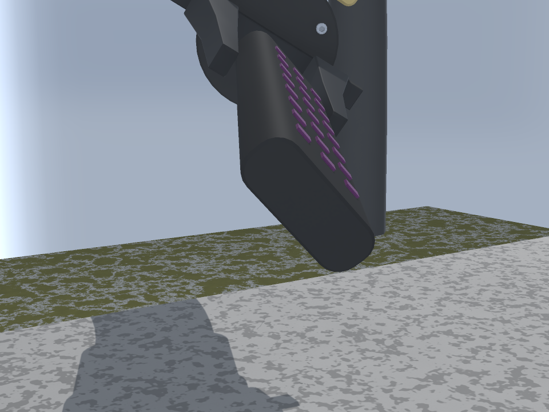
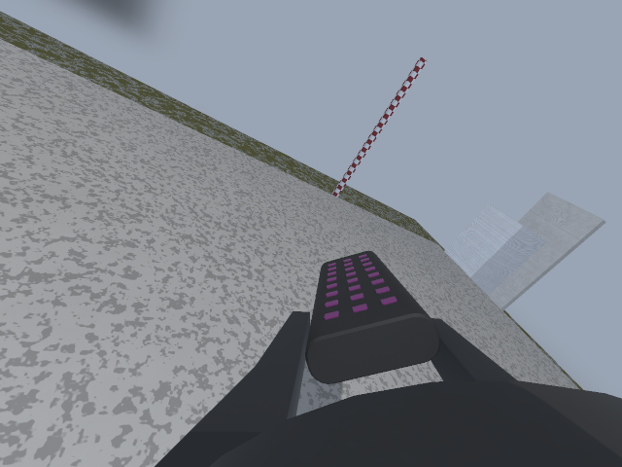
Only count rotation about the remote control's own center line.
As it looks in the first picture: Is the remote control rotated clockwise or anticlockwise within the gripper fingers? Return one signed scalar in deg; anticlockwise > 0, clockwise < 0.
-18

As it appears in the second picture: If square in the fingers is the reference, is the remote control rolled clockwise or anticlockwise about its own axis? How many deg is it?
anticlockwise, 18°

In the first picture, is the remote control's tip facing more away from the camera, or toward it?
toward

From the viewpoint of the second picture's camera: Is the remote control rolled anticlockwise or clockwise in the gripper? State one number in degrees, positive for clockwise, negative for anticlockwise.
-18

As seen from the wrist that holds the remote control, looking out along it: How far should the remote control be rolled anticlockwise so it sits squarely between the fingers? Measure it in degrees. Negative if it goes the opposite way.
-18
